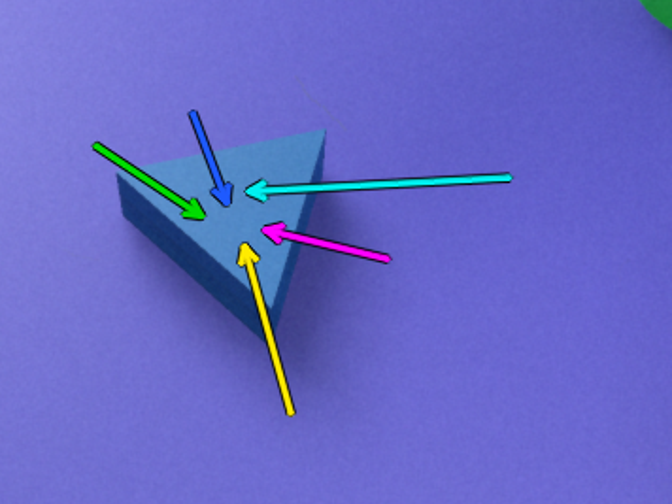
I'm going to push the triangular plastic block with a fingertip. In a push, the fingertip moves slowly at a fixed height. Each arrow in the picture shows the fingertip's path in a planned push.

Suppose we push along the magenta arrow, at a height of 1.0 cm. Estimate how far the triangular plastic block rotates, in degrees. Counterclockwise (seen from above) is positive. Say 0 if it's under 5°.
0
